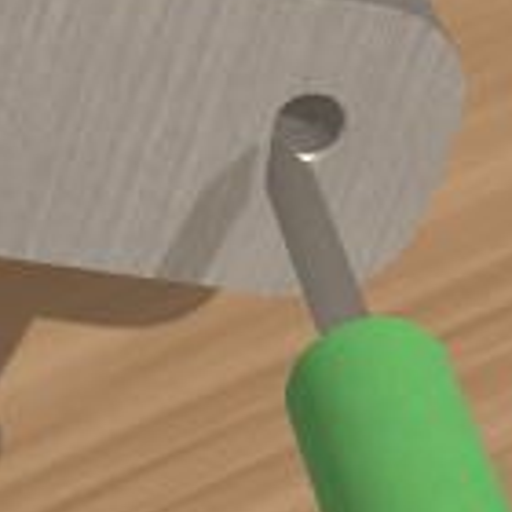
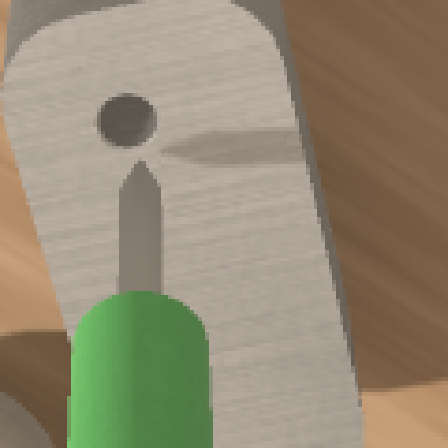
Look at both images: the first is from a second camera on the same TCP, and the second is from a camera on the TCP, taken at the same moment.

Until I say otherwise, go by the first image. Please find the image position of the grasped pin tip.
(274, 140)

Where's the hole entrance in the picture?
(309, 126)

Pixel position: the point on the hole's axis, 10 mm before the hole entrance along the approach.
(349, 222)

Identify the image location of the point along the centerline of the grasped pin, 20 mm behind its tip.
(351, 343)

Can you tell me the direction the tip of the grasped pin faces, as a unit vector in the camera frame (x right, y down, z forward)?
[-0.26, -0.47, 0.84]

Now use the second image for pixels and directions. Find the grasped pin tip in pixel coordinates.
(140, 162)

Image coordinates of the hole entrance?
(127, 122)

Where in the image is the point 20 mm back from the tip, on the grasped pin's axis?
(140, 315)

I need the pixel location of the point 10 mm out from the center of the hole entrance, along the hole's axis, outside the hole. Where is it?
(127, 191)

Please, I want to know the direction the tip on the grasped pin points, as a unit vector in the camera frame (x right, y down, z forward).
[0.00, -0.53, 0.85]

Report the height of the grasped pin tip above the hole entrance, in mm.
1.7

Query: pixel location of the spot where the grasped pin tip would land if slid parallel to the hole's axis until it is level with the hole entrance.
(140, 151)

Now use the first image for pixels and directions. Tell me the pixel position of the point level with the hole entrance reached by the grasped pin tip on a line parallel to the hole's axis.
(268, 125)

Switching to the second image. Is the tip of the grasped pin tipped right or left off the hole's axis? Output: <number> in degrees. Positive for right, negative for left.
0.0

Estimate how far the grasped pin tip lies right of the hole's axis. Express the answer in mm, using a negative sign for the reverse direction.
0.9

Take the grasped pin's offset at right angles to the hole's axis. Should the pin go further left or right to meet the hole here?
left

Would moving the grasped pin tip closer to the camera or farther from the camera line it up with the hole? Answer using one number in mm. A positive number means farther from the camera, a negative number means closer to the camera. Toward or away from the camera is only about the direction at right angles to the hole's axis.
-2.3

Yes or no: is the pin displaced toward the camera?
No

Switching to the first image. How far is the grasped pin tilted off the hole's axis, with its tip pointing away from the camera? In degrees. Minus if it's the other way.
0.5
